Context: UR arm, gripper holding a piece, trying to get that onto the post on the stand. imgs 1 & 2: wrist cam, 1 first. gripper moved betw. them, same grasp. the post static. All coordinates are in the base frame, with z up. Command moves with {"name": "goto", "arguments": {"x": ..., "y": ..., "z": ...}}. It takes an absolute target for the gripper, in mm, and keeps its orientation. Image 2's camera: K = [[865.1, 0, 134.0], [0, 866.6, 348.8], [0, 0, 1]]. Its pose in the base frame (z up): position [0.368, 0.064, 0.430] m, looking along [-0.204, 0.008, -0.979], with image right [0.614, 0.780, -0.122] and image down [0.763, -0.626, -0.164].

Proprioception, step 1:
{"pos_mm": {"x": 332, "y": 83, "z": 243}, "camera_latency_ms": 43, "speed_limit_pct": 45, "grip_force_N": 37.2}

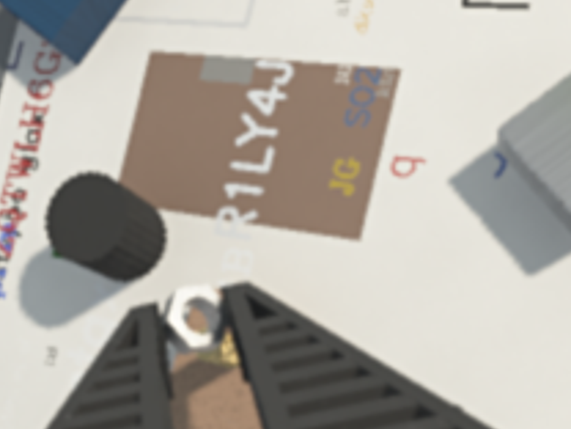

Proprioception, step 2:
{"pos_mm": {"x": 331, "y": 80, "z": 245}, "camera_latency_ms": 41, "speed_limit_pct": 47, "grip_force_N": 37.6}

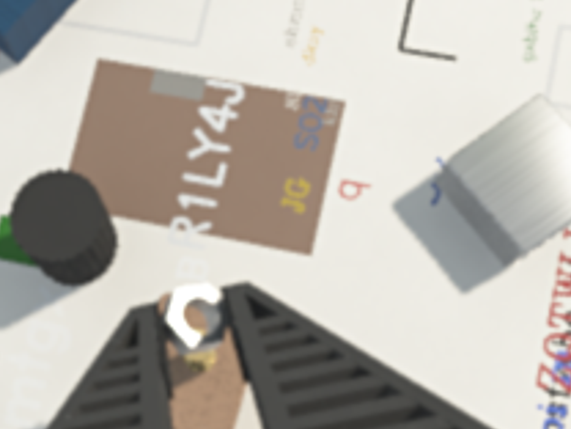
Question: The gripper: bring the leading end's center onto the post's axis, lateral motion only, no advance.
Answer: {"name": "goto", "arguments": {"x": 332, "y": 80, "z": 245}}
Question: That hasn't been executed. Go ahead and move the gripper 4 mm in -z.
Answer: {"name": "goto", "arguments": {"x": 331, "y": 80, "z": 241}}
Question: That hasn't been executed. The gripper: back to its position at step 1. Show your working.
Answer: Now at {"x": 331, "y": 80, "z": 245}
Move by {"x": 1, "y": 3, "z": -2}
x: 331 + 1 = 332
y: 80 + 3 = 83
z: 245 - 2 = 243
So: {"name": "goto", "arguments": {"x": 332, "y": 83, "z": 243}}
